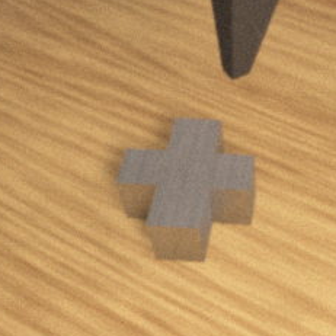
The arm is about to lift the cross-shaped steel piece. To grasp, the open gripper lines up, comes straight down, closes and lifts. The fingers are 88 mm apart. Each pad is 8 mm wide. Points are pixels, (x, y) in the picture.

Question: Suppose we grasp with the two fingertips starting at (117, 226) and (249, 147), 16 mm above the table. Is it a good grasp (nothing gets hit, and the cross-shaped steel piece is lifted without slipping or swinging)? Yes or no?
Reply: Yes
